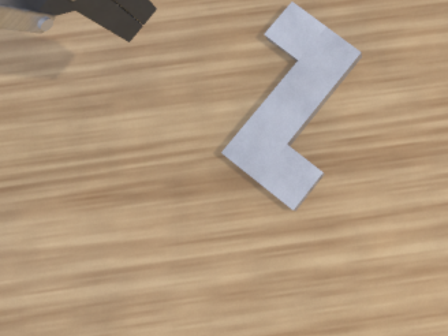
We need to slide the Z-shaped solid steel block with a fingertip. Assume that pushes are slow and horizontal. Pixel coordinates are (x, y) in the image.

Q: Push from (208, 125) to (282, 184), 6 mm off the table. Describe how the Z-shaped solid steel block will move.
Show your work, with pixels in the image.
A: In the image, it goes mostly right.
The center of mass is at (294, 103).
The push's line passes below the center of mass.
Pushing right, below the center of mass, turns it counterclockwise.
Answer: It slides, and turns counterclockwise by about 40° (seen from above).
